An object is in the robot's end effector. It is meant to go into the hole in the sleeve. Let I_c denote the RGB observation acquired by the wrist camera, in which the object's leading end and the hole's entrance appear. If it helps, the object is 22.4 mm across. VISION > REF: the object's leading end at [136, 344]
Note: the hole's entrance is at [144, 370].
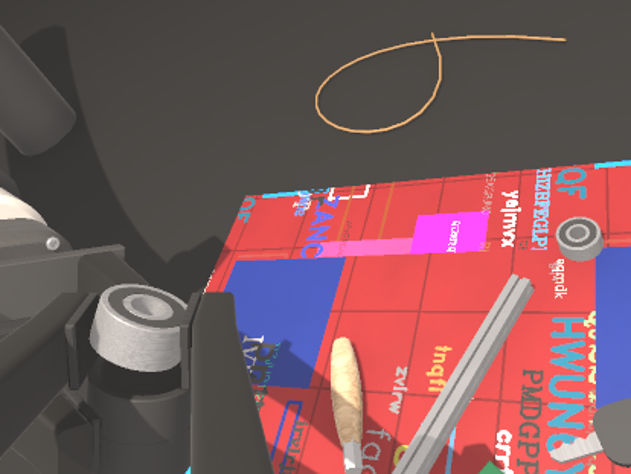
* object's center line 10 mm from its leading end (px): [148, 306]
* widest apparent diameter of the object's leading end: 95 px
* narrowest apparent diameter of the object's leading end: 48 px
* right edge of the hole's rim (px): [190, 370]
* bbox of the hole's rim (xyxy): [97, 348, 190, 395]
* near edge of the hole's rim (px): [143, 395]
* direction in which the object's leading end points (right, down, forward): [-0.32, 0.93, 0.17]
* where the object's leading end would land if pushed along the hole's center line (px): [134, 382]

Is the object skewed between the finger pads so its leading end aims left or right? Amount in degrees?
left, 19 degrees

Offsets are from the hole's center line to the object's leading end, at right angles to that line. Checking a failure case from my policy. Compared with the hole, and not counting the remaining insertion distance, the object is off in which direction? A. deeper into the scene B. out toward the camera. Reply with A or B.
B

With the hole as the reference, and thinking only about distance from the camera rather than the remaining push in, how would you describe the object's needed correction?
Further from the camera

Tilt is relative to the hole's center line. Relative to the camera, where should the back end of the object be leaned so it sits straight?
Away from the camera

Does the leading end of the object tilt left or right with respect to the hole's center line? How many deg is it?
left, 13 degrees

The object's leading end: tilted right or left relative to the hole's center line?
left
